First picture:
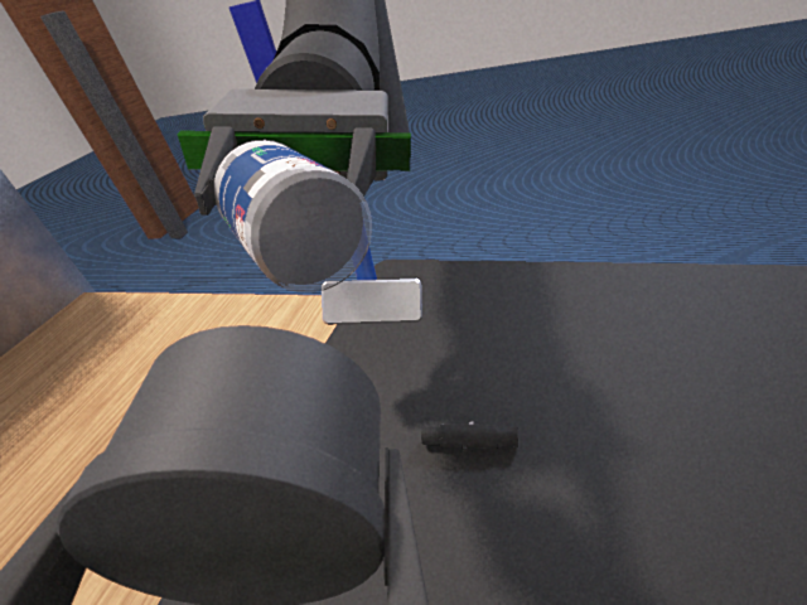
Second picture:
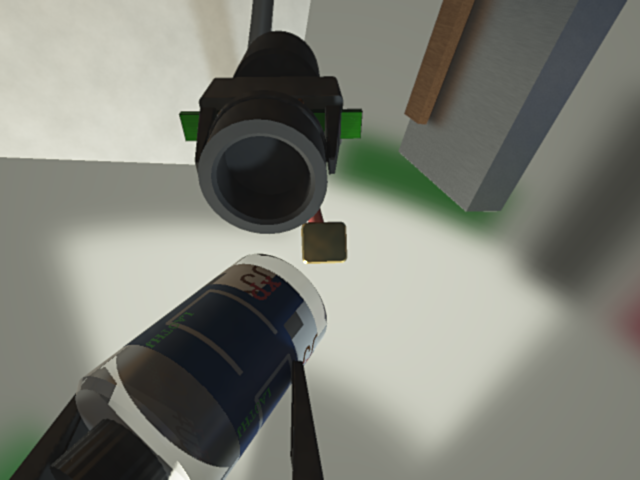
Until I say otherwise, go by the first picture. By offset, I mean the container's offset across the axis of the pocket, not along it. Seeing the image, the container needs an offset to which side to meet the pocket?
The left
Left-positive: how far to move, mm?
2 mm
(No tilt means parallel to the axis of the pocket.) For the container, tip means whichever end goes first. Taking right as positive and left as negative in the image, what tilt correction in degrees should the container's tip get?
-24.5°
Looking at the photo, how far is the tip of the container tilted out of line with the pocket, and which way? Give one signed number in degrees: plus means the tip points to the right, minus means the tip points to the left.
24.5°
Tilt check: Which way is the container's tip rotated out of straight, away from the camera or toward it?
The tip is rotated 19.0° toward the camera.
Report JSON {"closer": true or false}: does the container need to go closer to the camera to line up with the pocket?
{"closer": false}
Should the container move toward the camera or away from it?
away
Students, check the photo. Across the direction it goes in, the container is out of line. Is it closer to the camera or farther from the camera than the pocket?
Closer
